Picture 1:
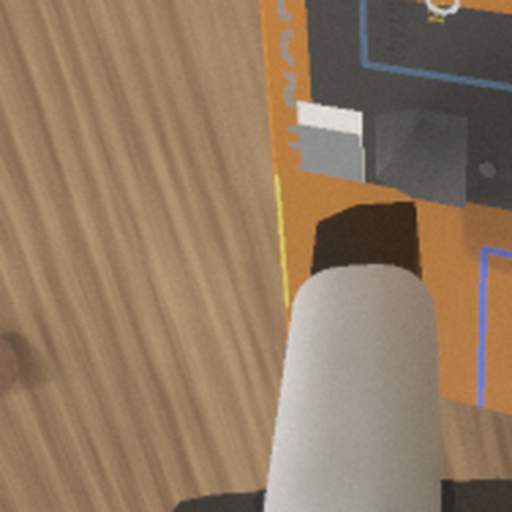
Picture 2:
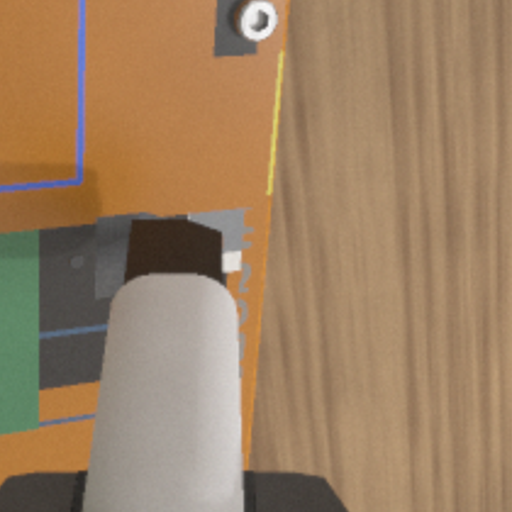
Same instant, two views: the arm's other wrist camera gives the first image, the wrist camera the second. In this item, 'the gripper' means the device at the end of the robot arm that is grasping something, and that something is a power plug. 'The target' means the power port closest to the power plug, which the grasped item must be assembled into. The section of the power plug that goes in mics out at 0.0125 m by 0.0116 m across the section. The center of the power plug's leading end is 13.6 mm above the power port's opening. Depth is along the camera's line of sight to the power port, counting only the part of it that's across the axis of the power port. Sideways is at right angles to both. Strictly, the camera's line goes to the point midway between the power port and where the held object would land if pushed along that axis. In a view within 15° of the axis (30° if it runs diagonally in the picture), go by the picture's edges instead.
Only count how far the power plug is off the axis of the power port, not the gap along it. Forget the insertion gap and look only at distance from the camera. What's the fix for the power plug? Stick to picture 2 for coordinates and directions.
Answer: Move it away from the camera.
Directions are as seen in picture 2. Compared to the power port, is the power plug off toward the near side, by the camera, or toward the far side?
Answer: Toward the near side, 3.8 mm.
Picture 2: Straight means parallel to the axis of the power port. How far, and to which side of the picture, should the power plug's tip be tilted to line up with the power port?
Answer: 20° to the left
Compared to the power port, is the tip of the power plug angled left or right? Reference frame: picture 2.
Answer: Right.
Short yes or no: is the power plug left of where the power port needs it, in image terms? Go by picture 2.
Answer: No
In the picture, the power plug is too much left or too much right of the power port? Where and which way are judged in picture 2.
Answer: Too much right
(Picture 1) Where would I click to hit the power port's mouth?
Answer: (420, 155)
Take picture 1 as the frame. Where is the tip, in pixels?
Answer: (370, 250)
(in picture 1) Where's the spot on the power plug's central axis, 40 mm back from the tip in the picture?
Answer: (358, 475)
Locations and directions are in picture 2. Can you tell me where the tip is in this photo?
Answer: (177, 260)
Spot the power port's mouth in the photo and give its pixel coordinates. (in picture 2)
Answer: (136, 254)
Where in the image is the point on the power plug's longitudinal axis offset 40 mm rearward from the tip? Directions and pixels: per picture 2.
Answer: (167, 462)
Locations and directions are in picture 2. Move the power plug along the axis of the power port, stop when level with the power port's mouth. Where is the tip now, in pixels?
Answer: (145, 218)
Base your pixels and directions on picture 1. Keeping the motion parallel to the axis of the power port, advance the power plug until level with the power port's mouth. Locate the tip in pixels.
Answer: (411, 191)
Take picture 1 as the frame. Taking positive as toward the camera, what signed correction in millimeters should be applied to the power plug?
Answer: +5.3 mm
